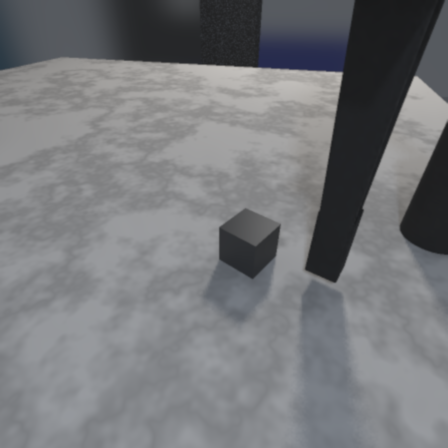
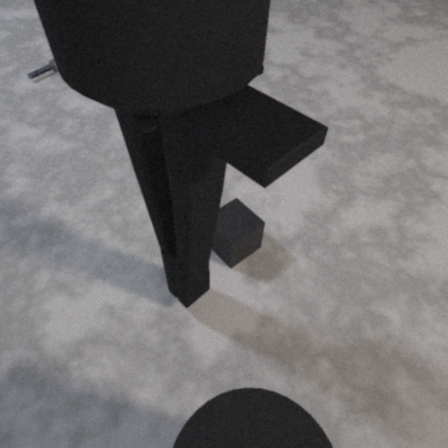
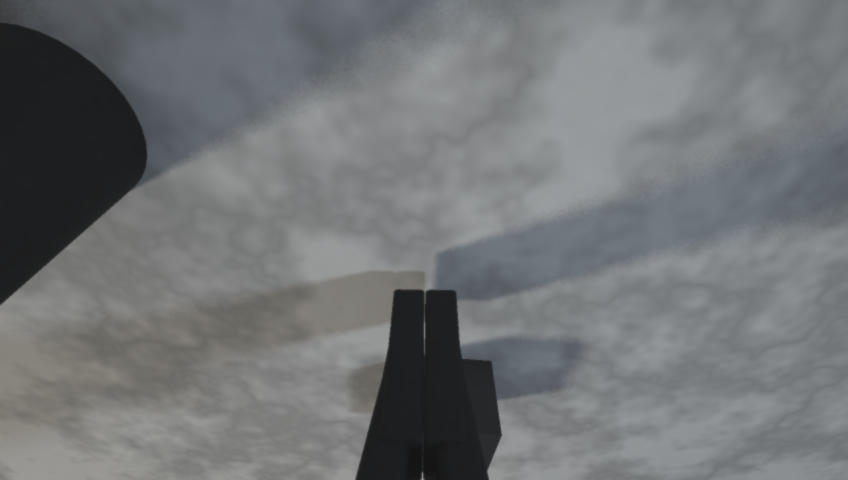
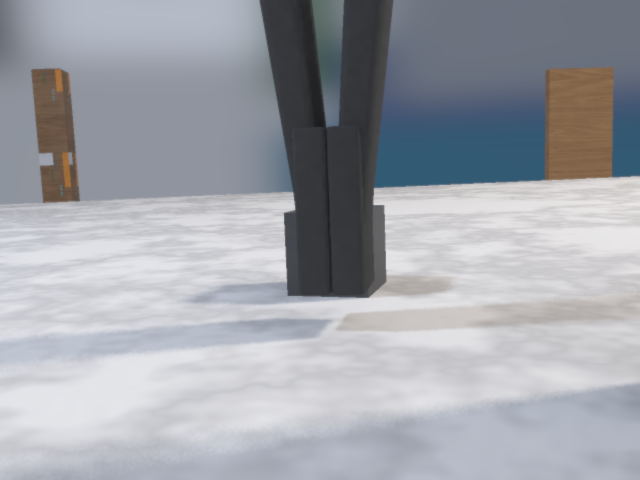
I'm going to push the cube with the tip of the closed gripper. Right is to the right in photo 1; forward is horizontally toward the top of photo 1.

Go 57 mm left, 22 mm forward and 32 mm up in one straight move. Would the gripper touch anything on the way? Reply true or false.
true
